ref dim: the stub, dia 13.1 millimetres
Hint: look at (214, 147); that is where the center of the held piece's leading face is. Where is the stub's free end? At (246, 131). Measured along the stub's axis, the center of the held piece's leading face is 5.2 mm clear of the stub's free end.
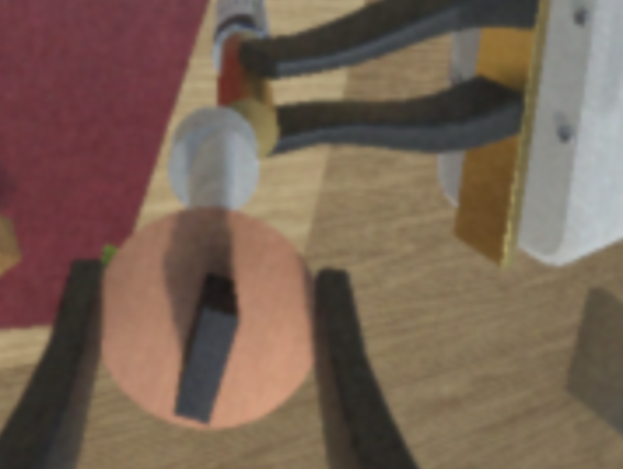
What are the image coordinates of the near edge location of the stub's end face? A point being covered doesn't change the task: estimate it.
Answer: (246, 99)
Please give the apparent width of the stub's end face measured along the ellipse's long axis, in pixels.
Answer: 64 px
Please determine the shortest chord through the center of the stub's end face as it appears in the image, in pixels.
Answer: 62 px
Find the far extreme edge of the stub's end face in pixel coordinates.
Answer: (246, 163)
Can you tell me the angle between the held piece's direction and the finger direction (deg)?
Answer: 0°
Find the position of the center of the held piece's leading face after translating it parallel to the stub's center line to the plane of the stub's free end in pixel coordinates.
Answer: (214, 137)
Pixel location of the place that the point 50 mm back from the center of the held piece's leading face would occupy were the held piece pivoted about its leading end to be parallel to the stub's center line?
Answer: (206, 287)
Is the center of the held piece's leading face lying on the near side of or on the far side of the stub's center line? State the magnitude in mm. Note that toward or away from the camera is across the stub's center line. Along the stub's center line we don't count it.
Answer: far side, 1 mm
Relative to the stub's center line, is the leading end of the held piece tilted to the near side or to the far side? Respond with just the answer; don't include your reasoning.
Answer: near side
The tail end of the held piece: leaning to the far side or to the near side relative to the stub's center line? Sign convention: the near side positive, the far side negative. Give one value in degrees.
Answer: -5
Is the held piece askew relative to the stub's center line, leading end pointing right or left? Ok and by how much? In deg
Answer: 0°
